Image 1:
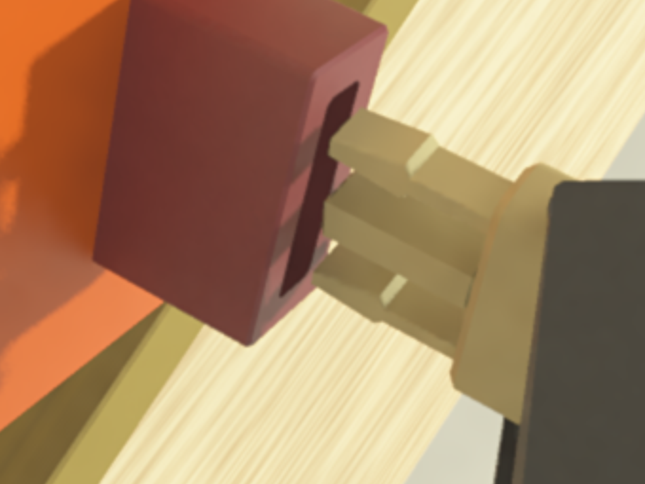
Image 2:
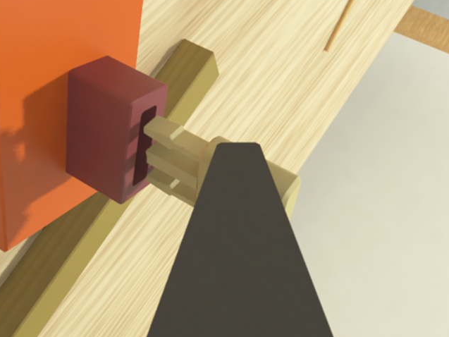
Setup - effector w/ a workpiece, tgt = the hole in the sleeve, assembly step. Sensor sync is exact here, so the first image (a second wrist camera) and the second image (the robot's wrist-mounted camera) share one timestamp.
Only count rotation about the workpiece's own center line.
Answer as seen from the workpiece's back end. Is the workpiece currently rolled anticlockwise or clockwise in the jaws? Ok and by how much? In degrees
clockwise, 11°
